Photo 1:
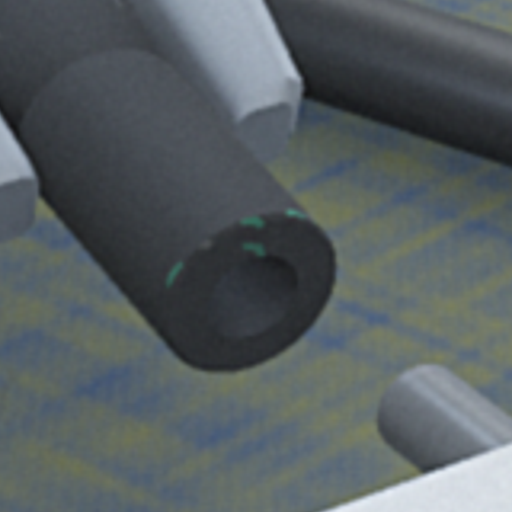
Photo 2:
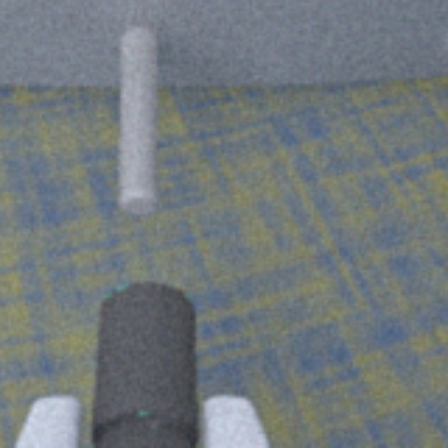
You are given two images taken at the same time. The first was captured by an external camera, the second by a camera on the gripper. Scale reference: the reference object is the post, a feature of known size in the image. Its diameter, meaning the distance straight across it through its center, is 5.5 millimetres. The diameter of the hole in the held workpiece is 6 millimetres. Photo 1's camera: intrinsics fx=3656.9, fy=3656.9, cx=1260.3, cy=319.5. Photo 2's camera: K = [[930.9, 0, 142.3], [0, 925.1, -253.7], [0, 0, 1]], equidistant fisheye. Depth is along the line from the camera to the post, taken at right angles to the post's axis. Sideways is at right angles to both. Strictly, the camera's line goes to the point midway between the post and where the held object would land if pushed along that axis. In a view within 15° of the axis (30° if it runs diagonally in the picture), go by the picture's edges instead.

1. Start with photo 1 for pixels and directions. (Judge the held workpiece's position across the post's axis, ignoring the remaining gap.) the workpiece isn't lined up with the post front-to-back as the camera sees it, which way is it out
forward, toward the camera

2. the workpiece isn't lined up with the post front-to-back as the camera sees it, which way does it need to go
back, away from the camera

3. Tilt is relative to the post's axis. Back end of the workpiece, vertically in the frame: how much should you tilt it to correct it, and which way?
7°, down

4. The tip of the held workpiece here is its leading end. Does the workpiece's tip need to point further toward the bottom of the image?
No

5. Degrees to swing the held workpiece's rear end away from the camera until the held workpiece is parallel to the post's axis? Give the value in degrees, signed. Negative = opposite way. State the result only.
7

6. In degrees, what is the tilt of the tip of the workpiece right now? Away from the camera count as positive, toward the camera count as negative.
+7°

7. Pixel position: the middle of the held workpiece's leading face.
(253, 296)

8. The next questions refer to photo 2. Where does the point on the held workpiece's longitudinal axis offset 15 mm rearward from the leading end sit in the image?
(145, 405)

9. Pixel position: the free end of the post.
(138, 206)

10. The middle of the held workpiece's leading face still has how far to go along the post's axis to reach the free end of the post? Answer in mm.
17 mm

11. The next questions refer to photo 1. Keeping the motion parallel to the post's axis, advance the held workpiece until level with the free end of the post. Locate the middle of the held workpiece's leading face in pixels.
(394, 408)

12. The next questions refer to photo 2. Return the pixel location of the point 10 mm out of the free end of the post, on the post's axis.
(138, 266)

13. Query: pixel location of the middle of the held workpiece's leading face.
(147, 309)

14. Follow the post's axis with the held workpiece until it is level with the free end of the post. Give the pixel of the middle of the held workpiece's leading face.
(147, 206)

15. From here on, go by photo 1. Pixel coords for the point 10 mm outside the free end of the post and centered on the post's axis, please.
(326, 335)

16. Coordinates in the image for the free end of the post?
(412, 403)

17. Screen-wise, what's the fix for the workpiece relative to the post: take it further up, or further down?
Take it further up on the screen.

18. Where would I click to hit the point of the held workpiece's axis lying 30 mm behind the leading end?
(32, 47)
